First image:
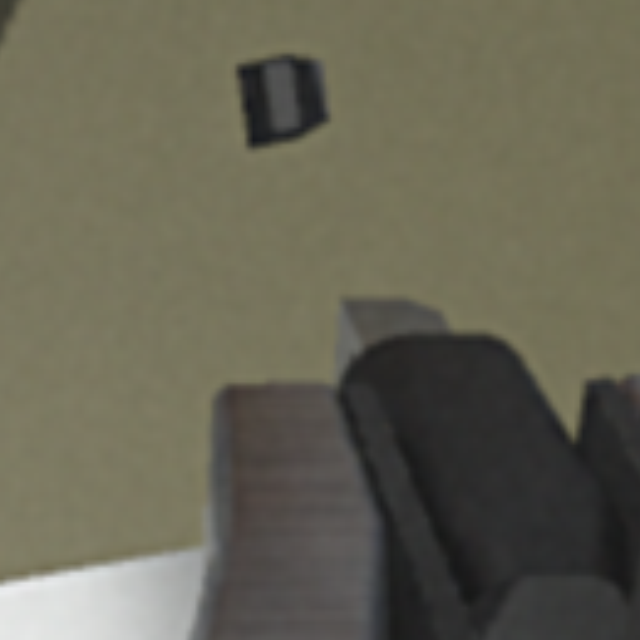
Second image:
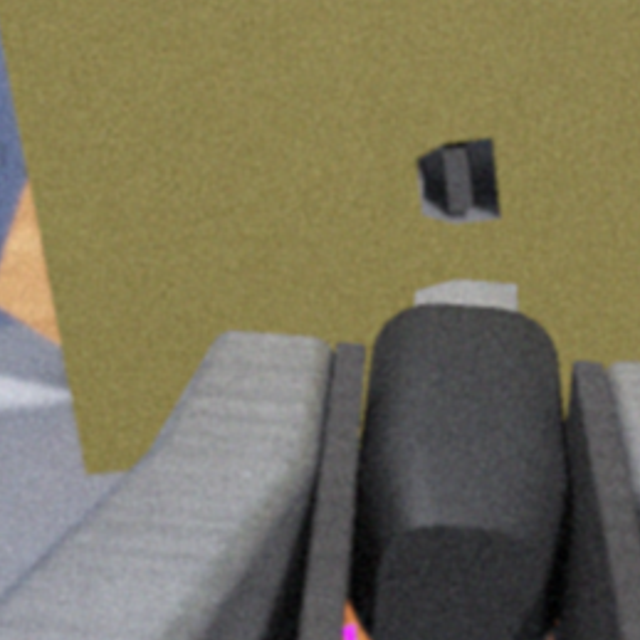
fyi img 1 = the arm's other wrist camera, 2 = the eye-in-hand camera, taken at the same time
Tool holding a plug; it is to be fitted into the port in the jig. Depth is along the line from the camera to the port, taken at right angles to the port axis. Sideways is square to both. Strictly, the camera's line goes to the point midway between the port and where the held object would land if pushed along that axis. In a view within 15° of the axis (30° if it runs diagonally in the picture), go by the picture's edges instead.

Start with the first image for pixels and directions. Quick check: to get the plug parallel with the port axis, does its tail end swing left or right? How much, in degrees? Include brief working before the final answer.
Tip at (385, 346)
30 mm back along its center line: (498, 570)
If it were straight, that would be at (487, 577)
The difference has a component of 13.0 px right
At about 17.27 px/mm, that's 13.0 / 17.27 = 0.8 mm
Its tail end leans asin(0.8 / 30) = 2° that way, so its tip points left
Answer: Left, 2°
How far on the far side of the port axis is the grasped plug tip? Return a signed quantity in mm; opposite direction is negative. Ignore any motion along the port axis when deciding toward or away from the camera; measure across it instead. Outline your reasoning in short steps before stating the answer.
The first image: tip at (385, 346), port at (284, 99)
The second image: tip at (462, 328), port at (458, 182)
Let g be the gap along the axis, d the offset away from the first image's camera, and s the offset to the right in the first image
s ≈ -0.6 mm
In the first image it looks 19.1 mm out along the axis: 0.39 g + 0.92 d = 19.1
In the second image it looks 10.9 mm out along the axis: 0.31 g - 0.9 d + 0.3 s = 10.9
Solving: g = 43.0 mm, d = 2.5 mm
Answer: 2.5
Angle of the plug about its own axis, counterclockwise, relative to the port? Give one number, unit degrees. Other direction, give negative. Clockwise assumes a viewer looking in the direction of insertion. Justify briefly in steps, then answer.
Across its tip, its midline runs from (334, 347) to (435, 344)
Matched to the port, that would run from (334, 356) to (435, 335)
So it's rolled about 11° clockwise
Answer: -11
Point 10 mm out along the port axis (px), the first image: (303, 141)
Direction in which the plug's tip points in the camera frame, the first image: [-0.02, -0.50, 0.87]
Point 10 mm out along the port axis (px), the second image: (459, 216)
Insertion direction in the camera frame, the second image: [0.05, -0.34, 0.94]
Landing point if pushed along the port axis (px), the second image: (455, 157)
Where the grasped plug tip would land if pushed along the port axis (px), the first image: (287, 125)
